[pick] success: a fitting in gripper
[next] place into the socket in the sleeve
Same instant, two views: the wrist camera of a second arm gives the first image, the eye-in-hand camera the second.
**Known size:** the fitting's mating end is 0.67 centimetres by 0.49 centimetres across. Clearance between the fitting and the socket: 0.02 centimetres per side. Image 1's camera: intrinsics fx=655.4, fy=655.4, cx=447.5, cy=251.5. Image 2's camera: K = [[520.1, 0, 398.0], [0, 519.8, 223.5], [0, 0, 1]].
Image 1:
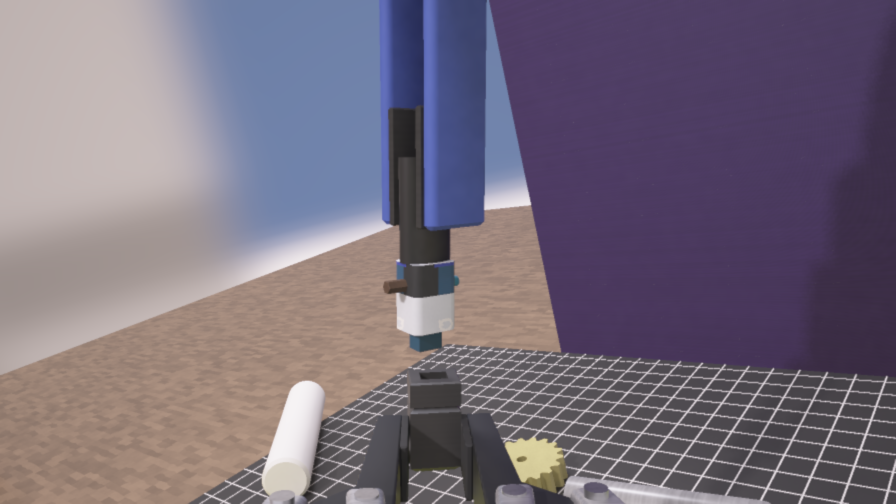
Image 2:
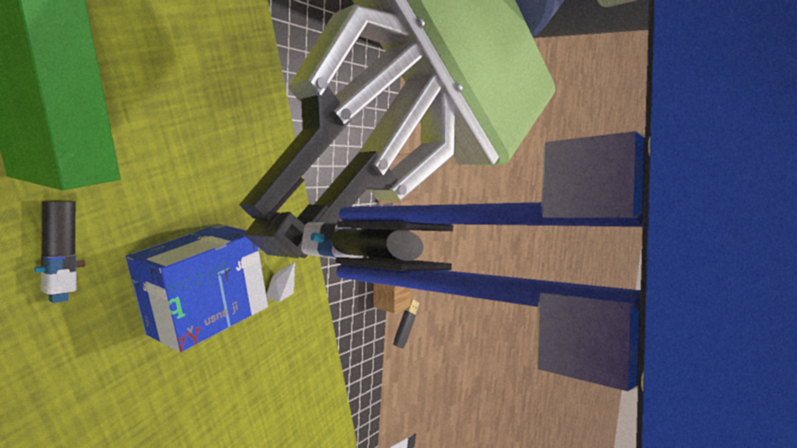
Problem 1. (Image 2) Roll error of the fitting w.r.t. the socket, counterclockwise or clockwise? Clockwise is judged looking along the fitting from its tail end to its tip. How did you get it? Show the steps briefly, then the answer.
Across its tip, its midline runs from [308, 246] to [311, 232]
Matched to the socket, that would run from [306, 245] to [313, 234]
So it's rolled about 28° counterclockwise
So: counterclockwise
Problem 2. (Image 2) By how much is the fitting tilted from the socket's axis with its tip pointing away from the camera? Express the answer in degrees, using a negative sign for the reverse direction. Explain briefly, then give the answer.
If it were straight, the fitting would be seen about 33° from end-on
It's seen about 33° from end-on
Its tail end leans 33 - 33 = 0°
So: 0
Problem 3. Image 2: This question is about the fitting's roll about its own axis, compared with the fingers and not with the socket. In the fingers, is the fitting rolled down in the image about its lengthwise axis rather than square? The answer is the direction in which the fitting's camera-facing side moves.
no
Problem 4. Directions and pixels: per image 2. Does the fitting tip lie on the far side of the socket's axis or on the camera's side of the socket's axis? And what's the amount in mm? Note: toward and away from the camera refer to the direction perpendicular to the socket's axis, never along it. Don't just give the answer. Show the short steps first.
Image 2: tip at [309, 239], socket at [294, 235]
Image 1: tip at [425, 348], socket at [433, 375]
Let g be the gap along the axis, d the offset away from image 2's camera, and s the offset downward in image 2
s ≈ 1.2 mm
In image 2 it looks 5.2 mm out along the axis: 0.52 g + 0.86 d - 0.01 s = 5.2
In image 1 it looks 6.9 mm out along the axis: 0.94 g - 0.22 d + 0.26 s = 6.9
Solving: g = 7.4 mm, d = 1.6 mm
So: 1.6 mm to the far side
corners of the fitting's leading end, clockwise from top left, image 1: [409, 347], [431, 343], [441, 348], [419, 352]
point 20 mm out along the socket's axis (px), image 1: [433, 299]
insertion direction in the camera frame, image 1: [0.00, 0.99, 0.15]
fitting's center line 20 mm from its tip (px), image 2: [344, 241]
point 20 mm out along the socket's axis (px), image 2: [327, 236]
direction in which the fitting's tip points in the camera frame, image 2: [-0.67, -0.01, 0.74]
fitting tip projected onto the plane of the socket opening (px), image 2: [298, 239]
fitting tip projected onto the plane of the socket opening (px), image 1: [425, 375]
